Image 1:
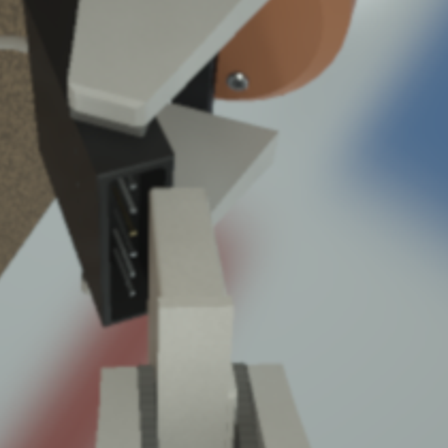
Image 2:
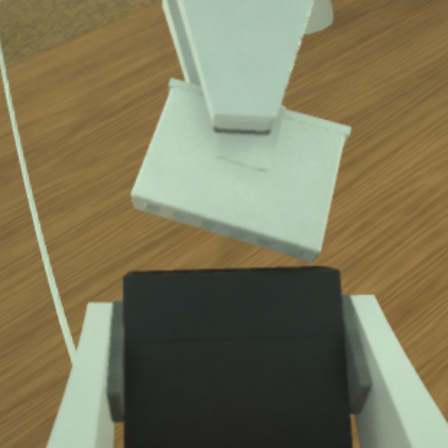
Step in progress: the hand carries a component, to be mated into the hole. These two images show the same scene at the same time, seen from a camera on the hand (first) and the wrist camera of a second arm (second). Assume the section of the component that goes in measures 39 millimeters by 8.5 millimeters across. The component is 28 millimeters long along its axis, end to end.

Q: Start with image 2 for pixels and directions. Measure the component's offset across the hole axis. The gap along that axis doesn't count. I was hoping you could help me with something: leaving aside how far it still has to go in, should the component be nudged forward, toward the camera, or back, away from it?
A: back
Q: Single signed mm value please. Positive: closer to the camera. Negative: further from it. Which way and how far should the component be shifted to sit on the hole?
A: -4
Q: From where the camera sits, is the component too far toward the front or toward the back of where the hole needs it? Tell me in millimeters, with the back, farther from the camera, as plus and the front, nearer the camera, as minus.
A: -4 mm
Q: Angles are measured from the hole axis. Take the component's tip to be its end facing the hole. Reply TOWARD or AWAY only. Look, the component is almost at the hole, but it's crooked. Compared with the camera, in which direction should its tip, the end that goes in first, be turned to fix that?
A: AWAY
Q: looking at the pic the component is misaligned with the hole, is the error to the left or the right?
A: to the left
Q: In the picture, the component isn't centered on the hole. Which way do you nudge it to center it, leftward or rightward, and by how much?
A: Rightward, 1 mm
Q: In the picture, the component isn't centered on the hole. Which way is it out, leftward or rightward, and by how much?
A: Leftward, 1 mm
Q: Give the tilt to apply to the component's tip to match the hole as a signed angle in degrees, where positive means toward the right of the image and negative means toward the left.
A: +17.8°
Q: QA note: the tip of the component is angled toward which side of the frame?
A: Left
